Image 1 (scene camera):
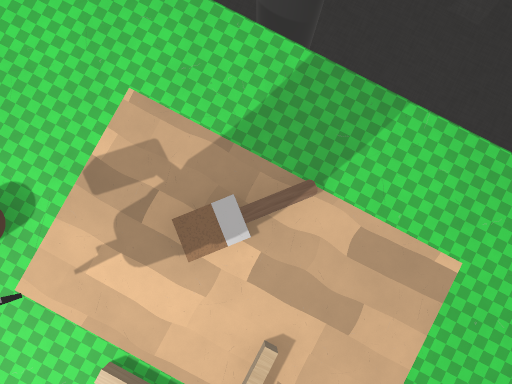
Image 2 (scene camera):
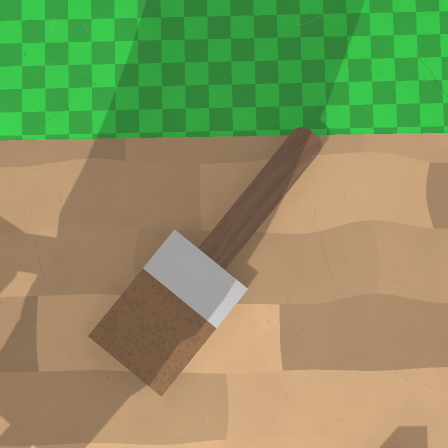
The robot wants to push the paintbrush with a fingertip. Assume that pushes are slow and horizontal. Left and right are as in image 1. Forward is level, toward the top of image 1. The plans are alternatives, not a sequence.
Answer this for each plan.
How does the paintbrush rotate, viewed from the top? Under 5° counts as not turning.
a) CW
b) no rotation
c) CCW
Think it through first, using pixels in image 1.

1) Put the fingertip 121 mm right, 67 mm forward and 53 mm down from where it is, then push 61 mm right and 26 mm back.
Center of mass: (235, 218)
Path: (159, 226) to (215, 250)
Looking along the push, its line passes 40 mm right of the center of mass.
Pushing on the right turns it counterclockwise.
Answer: c

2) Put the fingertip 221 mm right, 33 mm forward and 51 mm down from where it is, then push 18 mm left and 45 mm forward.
Center of mass: (235, 218)
Path: (251, 257) to (234, 215)
The line of the push goes through the center of mass.
That leaves almost no lever to turn it.
Answer: b

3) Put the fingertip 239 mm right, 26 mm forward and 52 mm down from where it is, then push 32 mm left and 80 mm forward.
Center of mass: (235, 218)
Path: (269, 264) to (238, 189)
Looking along the push, its line passes 15 mm right of the center of mass.
Pushing on the right turns it counterclockwise.
Answer: c
